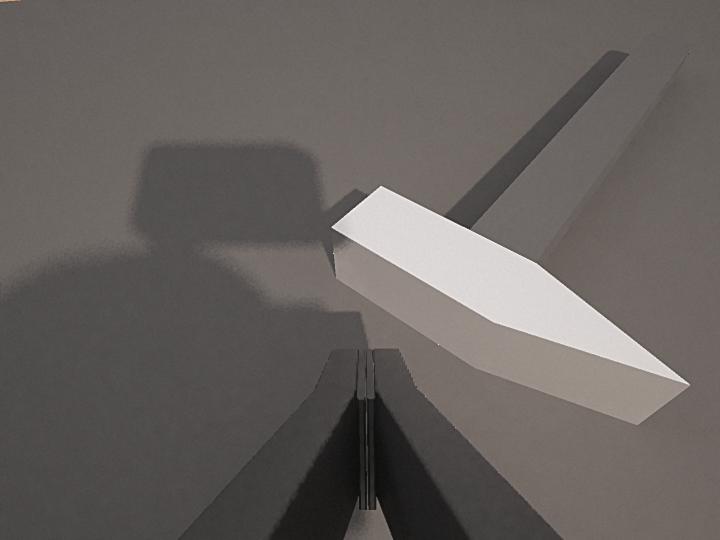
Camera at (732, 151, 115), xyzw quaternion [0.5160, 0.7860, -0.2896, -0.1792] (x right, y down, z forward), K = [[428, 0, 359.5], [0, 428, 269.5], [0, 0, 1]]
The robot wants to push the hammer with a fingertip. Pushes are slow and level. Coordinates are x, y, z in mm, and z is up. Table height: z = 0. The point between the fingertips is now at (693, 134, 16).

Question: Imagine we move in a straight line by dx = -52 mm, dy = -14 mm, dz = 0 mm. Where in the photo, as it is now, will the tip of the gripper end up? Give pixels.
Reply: (388, 236)

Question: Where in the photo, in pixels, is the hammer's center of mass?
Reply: (479, 265)

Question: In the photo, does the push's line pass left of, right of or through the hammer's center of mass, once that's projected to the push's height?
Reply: Left of it

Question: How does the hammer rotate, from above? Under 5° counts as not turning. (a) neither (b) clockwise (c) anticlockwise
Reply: b

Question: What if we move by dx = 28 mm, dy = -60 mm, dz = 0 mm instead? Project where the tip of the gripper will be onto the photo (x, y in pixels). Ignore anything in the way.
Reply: (92, 404)

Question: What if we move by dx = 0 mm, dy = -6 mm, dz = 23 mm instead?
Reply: (339, 337)

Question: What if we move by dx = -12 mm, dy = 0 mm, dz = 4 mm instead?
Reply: (385, 345)
